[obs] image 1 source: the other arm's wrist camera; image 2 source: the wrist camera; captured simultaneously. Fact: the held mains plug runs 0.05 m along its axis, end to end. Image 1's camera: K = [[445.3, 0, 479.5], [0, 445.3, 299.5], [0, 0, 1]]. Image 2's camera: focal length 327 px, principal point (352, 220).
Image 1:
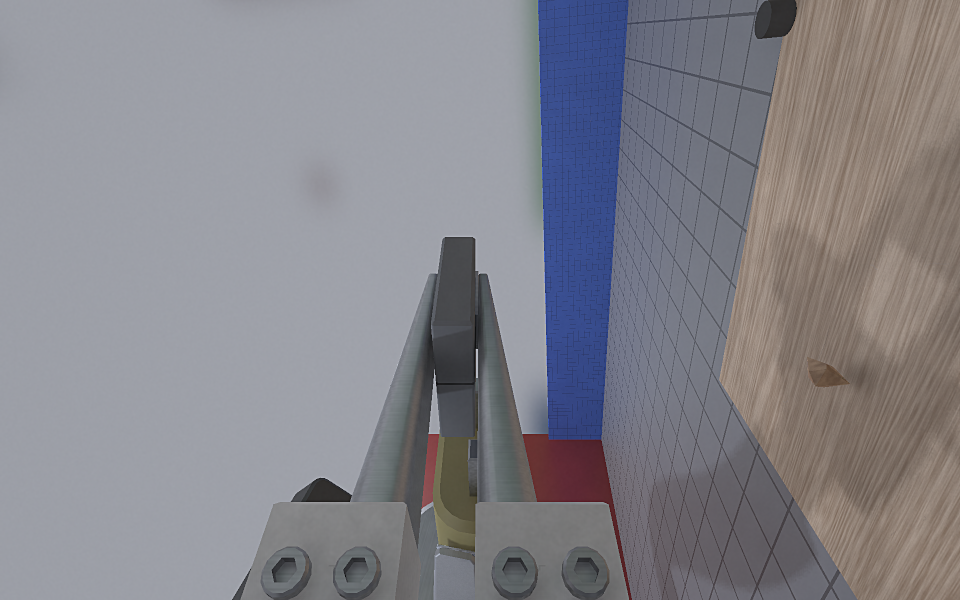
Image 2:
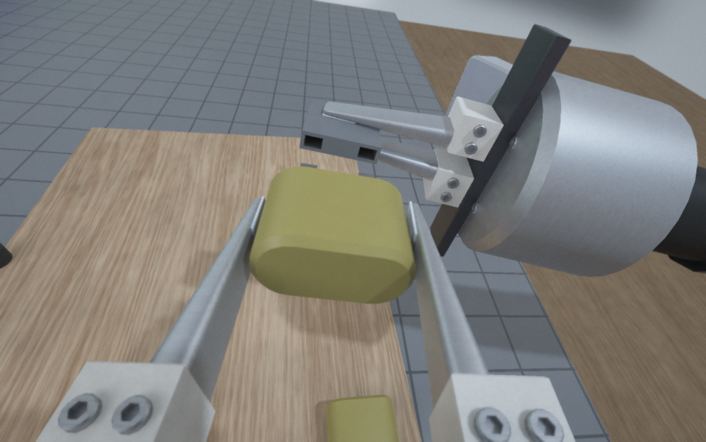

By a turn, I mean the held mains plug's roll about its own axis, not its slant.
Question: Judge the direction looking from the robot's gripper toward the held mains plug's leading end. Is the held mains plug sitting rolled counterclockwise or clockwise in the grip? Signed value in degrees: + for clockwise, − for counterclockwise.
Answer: +10
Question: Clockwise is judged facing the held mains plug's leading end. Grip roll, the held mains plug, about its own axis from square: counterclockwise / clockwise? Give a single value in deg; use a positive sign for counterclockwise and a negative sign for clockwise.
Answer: +10
